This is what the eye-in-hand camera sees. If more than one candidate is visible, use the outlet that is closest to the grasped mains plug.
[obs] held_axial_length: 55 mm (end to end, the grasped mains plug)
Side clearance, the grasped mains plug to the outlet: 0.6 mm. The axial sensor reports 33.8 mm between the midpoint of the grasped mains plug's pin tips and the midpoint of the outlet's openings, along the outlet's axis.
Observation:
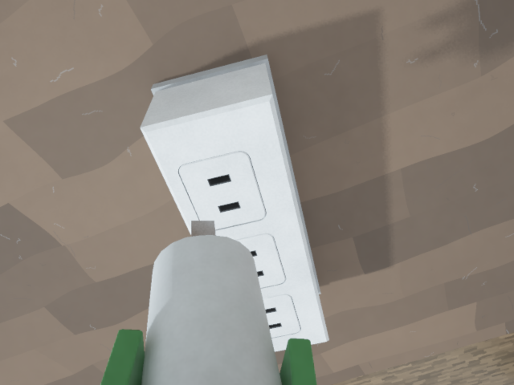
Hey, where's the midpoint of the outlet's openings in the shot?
(224, 194)

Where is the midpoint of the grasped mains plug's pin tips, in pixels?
(201, 240)

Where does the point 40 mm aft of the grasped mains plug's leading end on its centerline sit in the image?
(209, 367)

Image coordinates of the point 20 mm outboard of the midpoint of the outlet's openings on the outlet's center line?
(223, 229)

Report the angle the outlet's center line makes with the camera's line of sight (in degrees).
36°

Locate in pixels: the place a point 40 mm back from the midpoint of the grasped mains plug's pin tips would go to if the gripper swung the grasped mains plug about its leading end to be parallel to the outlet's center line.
(189, 375)

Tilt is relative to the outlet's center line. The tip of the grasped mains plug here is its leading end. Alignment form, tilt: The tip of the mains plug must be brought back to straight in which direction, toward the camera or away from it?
The tip must be brought back 4° toward the camera.

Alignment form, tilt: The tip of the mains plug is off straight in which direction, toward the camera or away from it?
The tip is off straight by 4° away from the camera.

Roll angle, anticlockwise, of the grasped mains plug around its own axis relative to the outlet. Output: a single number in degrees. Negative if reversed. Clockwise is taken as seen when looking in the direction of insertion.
-20

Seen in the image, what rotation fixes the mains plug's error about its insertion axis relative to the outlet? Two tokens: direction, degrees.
anticlockwise 20

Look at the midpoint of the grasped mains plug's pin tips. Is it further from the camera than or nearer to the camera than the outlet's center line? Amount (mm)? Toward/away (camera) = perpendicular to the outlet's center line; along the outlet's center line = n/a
Nearer, 7.8 mm

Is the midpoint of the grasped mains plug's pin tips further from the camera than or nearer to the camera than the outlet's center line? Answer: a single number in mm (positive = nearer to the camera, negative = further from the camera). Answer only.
7.8

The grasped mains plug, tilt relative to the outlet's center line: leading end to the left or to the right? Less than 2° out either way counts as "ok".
Left

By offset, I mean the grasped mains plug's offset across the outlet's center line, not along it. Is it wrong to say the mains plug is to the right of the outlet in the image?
Yes

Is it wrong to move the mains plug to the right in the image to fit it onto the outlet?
No
